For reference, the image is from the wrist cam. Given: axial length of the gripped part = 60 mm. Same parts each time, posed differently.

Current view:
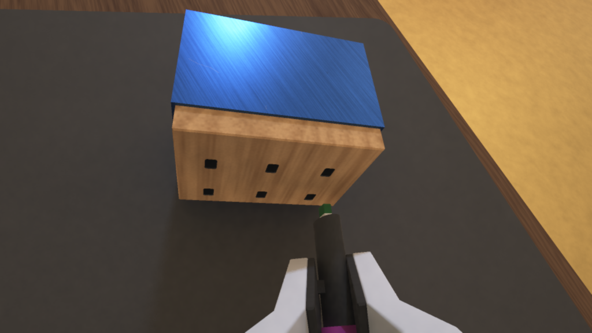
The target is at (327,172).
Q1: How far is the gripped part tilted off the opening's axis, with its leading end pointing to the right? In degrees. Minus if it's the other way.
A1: 0

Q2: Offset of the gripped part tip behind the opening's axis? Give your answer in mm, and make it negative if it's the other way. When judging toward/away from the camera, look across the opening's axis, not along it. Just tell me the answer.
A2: 5.9
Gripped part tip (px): (324,206)
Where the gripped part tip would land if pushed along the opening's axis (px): (321,180)

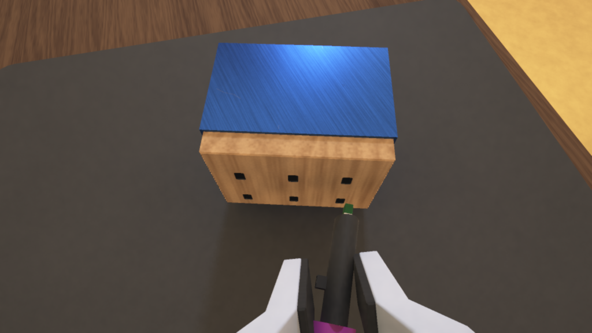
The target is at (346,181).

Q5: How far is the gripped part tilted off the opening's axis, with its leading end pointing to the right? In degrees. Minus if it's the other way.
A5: 8

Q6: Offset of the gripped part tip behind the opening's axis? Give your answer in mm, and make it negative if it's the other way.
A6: -1.7
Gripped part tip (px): (348,206)
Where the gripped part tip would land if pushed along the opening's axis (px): (347,179)

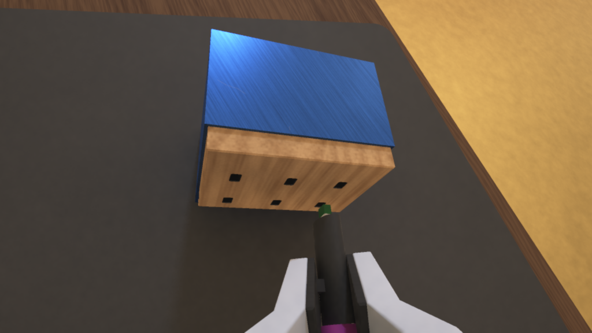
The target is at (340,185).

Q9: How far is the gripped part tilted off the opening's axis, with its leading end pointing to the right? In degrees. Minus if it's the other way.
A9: 0

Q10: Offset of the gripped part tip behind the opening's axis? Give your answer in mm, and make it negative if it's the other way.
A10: -5.0
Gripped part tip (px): (324,207)
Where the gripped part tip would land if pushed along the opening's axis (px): (321,182)
